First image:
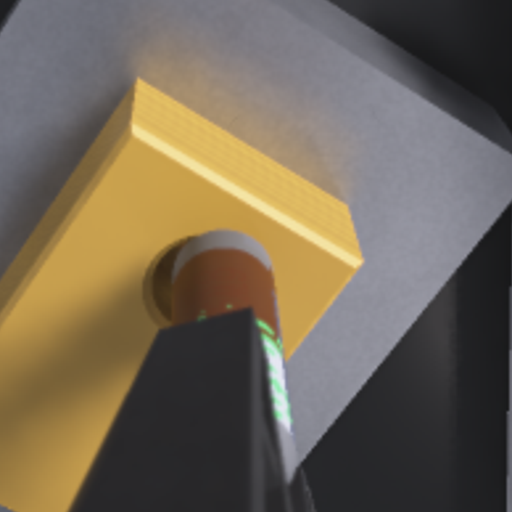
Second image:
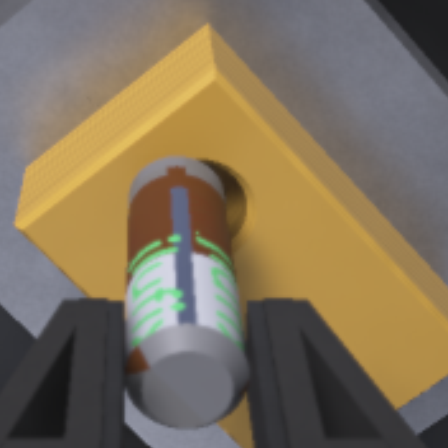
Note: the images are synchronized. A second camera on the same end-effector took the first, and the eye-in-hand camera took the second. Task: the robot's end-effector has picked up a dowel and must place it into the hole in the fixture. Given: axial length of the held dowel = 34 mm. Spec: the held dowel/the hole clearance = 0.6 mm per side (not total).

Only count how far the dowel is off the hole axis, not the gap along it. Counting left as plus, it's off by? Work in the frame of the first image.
-2 mm

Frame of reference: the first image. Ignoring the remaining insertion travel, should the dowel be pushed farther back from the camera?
Yes.

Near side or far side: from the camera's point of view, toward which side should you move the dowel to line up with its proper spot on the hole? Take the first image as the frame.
Far side

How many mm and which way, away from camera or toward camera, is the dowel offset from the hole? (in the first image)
3 mm toward the camera.
